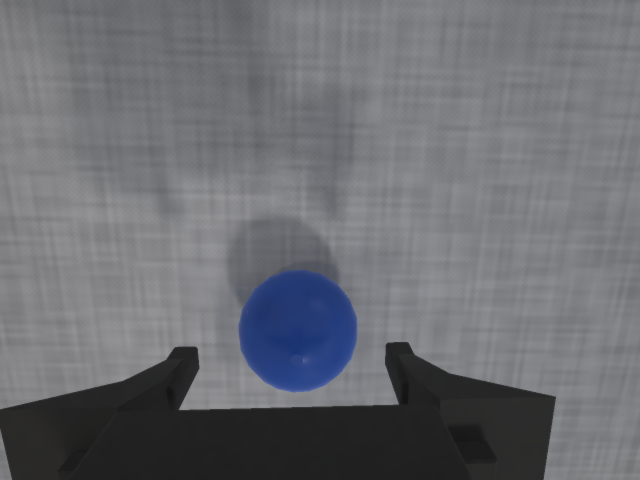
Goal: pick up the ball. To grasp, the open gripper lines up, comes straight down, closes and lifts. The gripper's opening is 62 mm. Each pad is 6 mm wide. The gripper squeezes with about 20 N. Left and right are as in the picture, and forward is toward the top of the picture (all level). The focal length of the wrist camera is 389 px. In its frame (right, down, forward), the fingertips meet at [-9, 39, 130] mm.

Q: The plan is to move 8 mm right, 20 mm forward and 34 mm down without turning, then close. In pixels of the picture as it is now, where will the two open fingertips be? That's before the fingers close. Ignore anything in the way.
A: [237, 269] and [389, 266]

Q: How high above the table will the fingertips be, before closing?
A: 27 mm

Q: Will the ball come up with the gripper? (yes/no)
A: no
